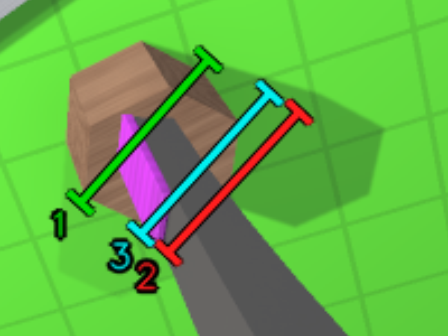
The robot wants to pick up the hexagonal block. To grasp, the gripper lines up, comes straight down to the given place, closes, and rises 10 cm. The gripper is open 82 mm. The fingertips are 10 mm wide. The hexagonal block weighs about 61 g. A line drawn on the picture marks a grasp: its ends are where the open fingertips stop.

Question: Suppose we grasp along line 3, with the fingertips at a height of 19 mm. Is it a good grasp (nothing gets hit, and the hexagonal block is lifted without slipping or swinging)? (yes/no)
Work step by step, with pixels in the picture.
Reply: Open fingertips: (140, 234) and (269, 93)
Way in: clear.
The fingers overlap it by 18 mm from their tips.
They meet a corner or a slope.
That's too steep for friction to hold.
Answer: no
